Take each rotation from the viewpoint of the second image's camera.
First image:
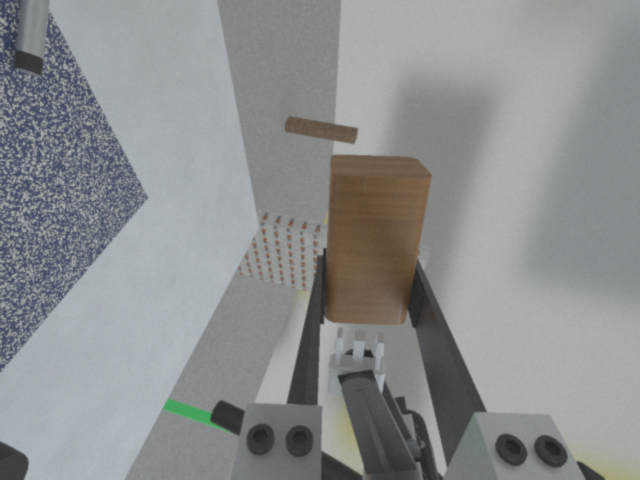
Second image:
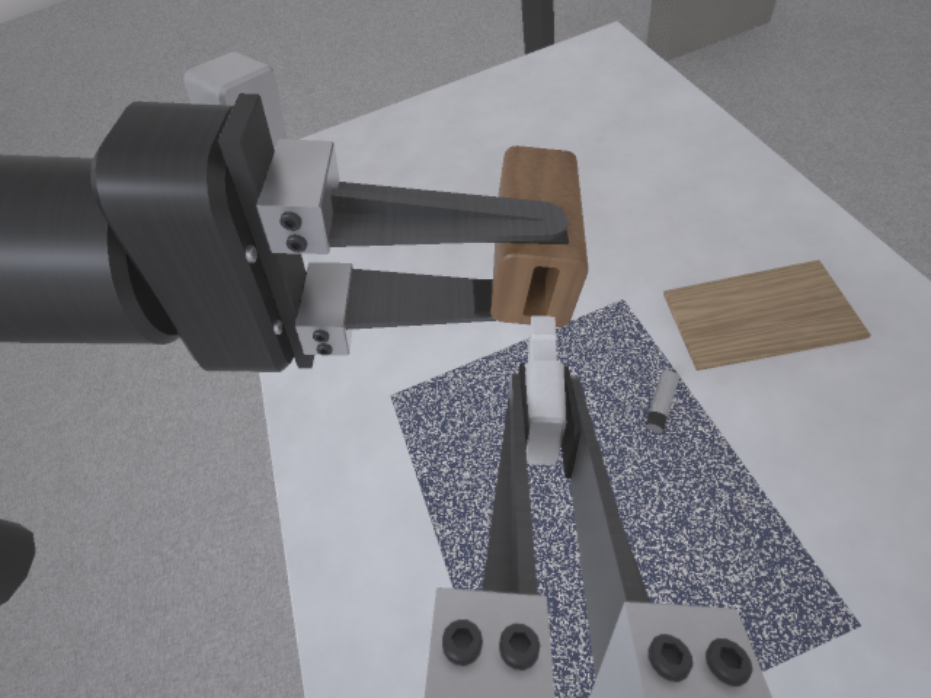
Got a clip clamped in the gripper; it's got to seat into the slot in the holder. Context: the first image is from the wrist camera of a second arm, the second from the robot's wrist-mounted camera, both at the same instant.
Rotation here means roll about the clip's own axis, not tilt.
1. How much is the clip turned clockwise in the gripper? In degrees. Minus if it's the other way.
-3
